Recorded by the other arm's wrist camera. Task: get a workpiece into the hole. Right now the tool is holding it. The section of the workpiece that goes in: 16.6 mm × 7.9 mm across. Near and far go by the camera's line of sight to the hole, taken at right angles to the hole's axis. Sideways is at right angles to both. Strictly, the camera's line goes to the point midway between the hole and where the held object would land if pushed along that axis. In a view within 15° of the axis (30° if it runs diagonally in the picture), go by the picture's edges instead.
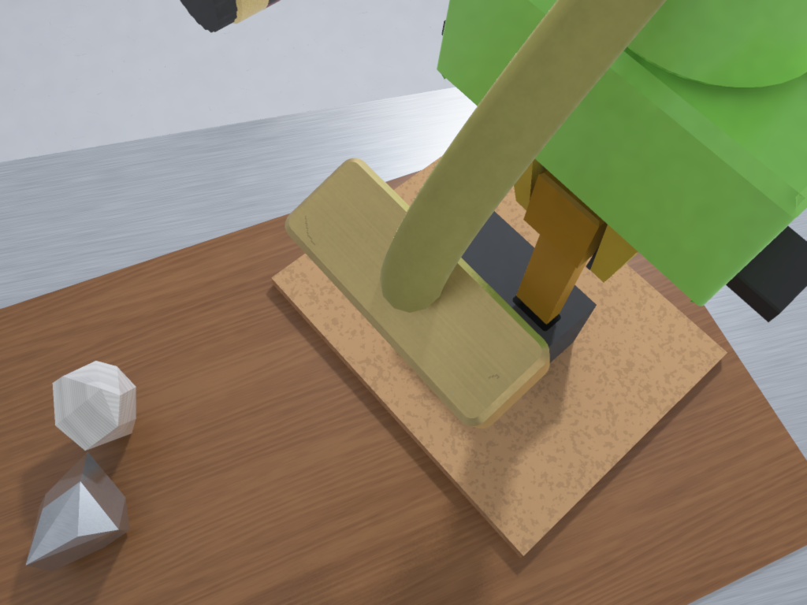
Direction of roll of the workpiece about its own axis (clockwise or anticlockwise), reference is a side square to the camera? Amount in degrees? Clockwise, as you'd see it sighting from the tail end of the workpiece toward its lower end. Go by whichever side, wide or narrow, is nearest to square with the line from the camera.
clockwise, 22°
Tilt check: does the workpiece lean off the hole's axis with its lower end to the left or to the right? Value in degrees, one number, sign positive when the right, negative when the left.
0
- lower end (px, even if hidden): [537, 304]
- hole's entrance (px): [536, 308]
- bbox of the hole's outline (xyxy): [510, 285, 562, 332]
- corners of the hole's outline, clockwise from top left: [510, 299], [528, 285], [562, 317], [545, 332]
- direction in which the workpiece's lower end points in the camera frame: [-0.04, 0.43, 0.90]
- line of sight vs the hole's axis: 28°
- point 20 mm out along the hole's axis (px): [547, 285]
